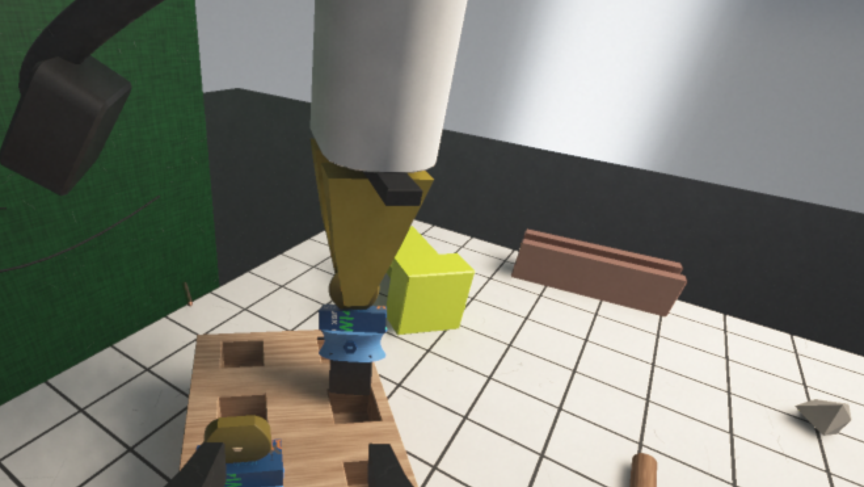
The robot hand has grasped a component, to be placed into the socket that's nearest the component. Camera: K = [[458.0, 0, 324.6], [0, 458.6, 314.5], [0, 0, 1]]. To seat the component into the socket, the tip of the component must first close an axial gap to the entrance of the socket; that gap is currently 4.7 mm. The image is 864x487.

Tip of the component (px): (351, 386)
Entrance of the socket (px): (353, 404)
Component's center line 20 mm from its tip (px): (352, 352)
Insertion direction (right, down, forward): [-0.06, 0.82, 0.57]
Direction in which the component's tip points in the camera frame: [-0.01, 0.97, 0.24]
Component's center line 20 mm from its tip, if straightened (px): (354, 359)
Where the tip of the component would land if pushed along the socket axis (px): (350, 393)
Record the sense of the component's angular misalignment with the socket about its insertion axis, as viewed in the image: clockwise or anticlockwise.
clockwise
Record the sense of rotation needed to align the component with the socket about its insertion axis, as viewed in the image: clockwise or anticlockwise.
anticlockwise
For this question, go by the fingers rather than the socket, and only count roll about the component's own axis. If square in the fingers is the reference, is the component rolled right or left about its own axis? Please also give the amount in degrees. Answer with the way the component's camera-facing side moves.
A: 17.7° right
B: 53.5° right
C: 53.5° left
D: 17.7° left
D
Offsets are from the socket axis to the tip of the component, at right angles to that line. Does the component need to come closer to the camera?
Yes.
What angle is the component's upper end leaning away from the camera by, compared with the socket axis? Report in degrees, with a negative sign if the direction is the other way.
20.3
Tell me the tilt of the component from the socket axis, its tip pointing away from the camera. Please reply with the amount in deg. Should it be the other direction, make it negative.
-20.3
